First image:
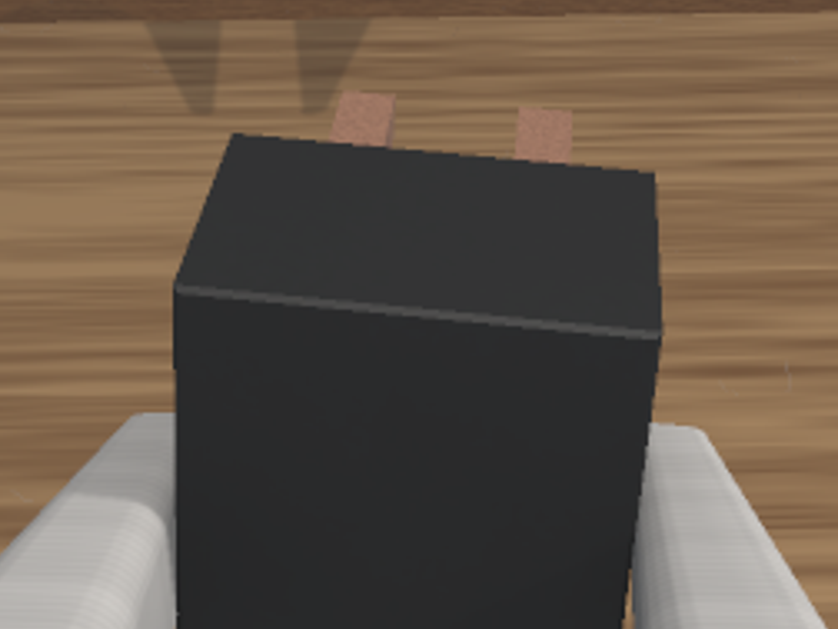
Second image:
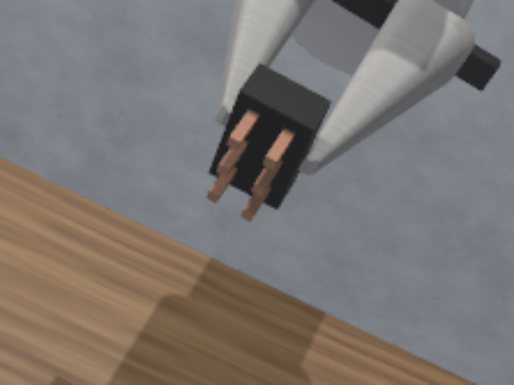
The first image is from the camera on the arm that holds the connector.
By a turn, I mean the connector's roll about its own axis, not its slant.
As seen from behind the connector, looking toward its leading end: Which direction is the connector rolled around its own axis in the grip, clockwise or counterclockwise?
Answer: Clockwise

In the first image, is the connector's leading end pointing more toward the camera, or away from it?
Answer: Away

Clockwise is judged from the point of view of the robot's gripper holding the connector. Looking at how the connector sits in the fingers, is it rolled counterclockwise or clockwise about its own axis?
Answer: Clockwise

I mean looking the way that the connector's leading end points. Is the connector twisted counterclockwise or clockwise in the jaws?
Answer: Clockwise

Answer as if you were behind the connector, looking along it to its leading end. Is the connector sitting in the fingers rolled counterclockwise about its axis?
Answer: No
